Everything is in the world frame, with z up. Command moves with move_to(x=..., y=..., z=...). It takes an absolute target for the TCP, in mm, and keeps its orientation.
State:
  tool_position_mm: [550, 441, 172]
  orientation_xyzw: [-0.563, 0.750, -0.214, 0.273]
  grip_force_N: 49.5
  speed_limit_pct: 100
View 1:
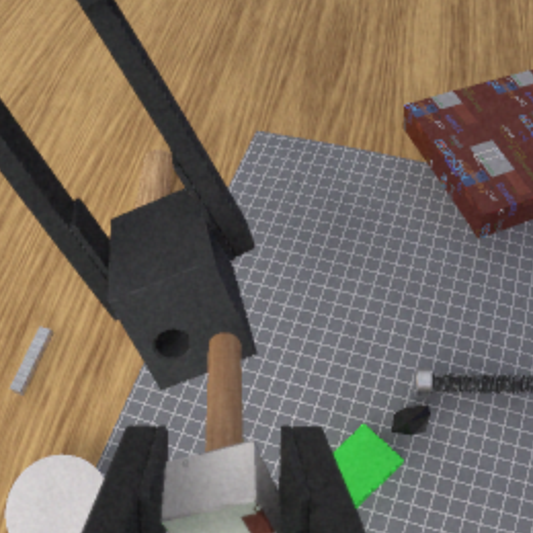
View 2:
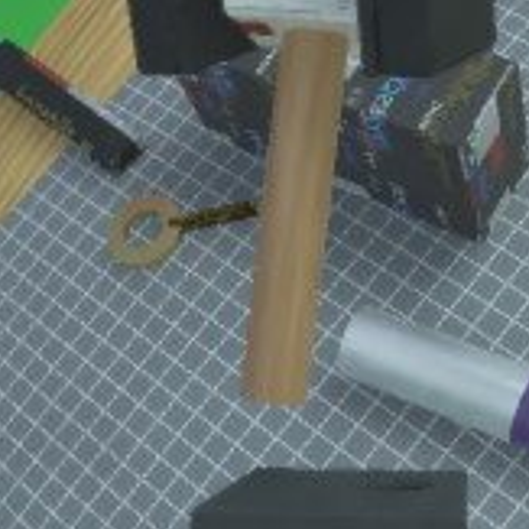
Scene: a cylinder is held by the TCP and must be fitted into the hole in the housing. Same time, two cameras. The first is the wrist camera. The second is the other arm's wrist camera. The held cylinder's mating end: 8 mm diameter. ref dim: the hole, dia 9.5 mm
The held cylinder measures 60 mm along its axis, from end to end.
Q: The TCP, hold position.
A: move_to(x=550, y=441, z=172)
